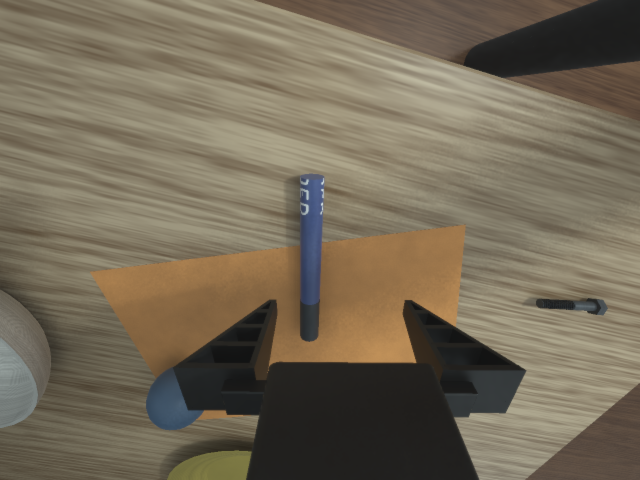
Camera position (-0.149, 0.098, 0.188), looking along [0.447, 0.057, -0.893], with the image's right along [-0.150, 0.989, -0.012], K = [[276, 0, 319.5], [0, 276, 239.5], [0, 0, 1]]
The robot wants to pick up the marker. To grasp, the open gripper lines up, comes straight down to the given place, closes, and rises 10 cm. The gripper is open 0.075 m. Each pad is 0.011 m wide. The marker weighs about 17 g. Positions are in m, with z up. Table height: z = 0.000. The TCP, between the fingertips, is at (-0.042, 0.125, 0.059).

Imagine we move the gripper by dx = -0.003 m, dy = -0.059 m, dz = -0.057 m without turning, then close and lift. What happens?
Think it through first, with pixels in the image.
Open fingertips: (211, 244) and (310, 244)
Their height above the table: 0.003 m
Way in: a finger hits the marker at (310, 259).
Answer: A finger hits the marker on the way in.
